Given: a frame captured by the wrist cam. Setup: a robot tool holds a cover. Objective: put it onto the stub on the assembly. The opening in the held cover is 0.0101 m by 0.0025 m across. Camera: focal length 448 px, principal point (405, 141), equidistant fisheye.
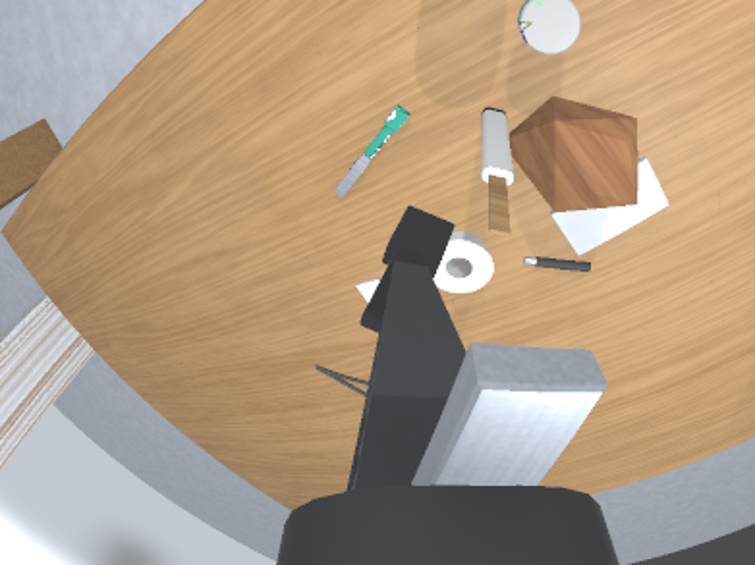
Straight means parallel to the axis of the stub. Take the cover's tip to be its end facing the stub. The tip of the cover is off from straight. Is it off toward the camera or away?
toward
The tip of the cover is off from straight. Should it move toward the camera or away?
away
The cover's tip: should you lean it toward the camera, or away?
away
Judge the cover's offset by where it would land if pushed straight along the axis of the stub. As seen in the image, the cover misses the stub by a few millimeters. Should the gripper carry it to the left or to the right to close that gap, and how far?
To the right, 28.7 mm
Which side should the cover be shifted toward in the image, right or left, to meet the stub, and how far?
Right, 28.7 mm
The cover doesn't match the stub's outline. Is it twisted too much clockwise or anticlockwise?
clockwise
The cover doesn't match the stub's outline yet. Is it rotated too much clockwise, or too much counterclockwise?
It's rotated too much clockwise.
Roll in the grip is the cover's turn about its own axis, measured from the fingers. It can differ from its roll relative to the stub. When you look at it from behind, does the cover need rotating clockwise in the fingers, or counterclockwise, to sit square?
counterclockwise
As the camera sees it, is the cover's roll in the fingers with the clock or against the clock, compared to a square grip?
with the clock
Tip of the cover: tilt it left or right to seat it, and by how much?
Left by 9°
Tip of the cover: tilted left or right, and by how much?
Right by 9°
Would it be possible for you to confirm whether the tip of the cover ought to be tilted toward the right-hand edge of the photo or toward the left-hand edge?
It ought to be tilted toward the left-hand edge.
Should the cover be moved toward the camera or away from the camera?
away from the camera
